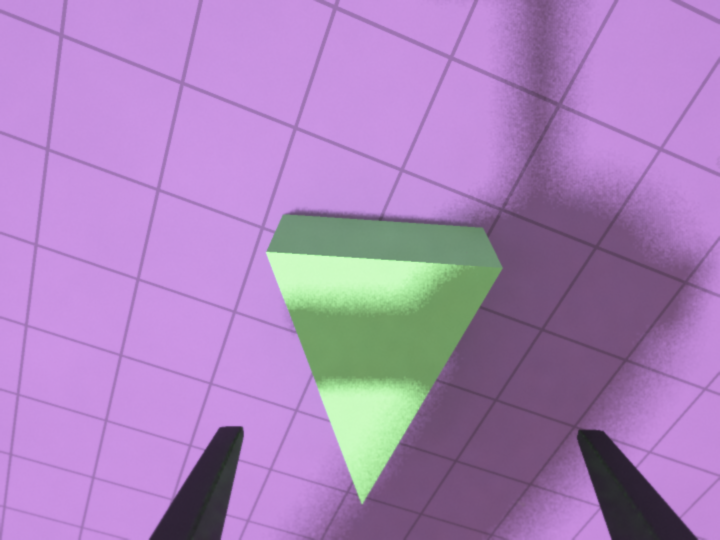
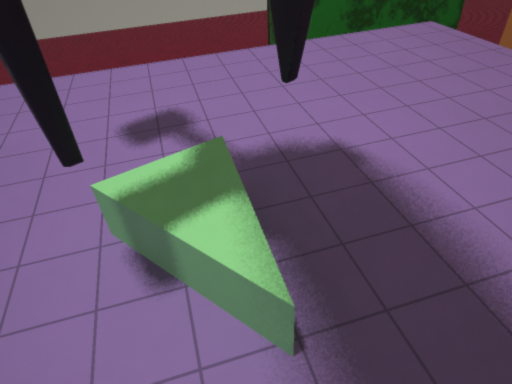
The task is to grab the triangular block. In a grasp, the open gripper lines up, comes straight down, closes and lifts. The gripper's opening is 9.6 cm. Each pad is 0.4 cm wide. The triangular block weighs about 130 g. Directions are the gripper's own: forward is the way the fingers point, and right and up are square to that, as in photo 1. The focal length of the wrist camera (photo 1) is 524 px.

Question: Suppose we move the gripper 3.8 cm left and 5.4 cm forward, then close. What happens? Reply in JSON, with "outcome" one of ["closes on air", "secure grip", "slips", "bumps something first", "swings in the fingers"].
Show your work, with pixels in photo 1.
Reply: Open fingertips: [177, 330] and [427, 331]
Their height above the table: 1.8 cm
Way in: a finger hits the triangular block at [446, 353].
Answer: {"outcome": "bumps something first"}

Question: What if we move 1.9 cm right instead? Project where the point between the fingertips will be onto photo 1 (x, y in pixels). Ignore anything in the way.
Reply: [476, 433]

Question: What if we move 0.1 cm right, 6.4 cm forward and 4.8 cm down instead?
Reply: [400, 409]
